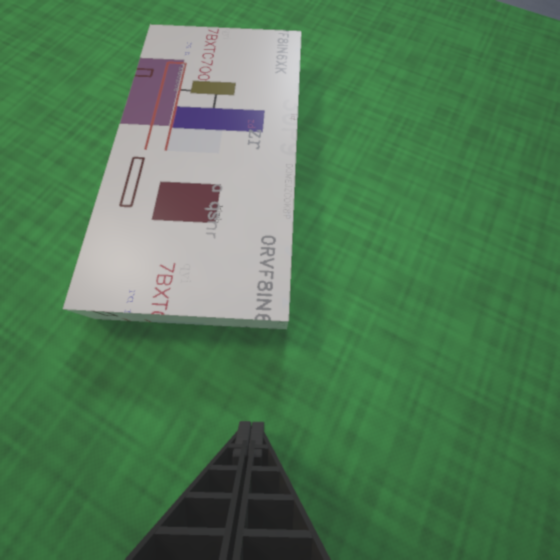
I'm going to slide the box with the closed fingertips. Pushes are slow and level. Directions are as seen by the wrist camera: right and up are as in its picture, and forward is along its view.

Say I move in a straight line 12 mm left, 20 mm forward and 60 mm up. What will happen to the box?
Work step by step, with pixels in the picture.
The push goes from [251, 429] to [231, 283].
In the picture, it goes mostly up.
The center of mass is at [210, 158].
The push's line passes through the center of mass.
Pushing up, through the center of mass, slides it with almost no turn.
Answer: It slides along with almost no turn.

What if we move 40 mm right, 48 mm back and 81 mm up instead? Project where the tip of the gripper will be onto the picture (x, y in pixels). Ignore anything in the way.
[398, 199]

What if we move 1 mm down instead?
[251, 431]
